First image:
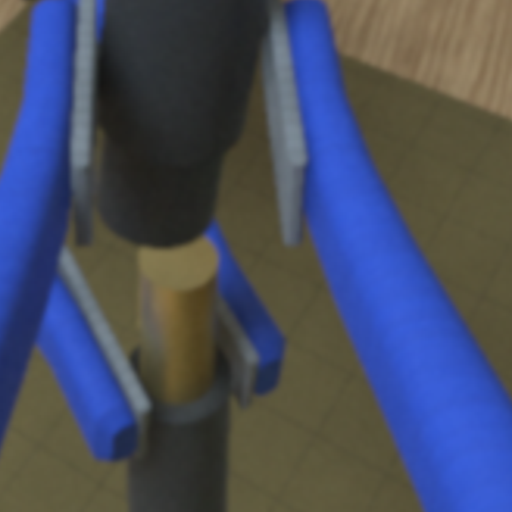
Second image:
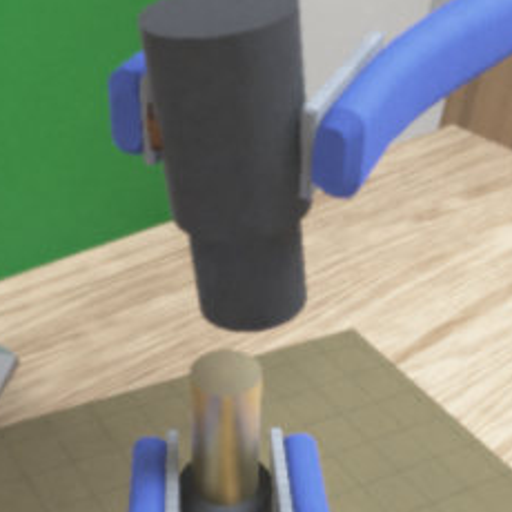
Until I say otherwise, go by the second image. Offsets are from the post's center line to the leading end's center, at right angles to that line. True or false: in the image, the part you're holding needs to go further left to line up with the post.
True
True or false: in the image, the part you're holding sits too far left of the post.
False
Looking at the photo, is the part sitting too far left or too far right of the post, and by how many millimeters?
Too far right, 4 mm
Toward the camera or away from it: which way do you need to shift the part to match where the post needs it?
Toward
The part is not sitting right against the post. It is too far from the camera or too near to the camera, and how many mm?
Too far from the camera, by 1 mm.
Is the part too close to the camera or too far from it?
Too far
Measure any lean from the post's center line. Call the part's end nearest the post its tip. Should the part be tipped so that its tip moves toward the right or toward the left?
Its tip should move toward the left.
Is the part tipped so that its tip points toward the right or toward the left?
Its tip points toward the right.
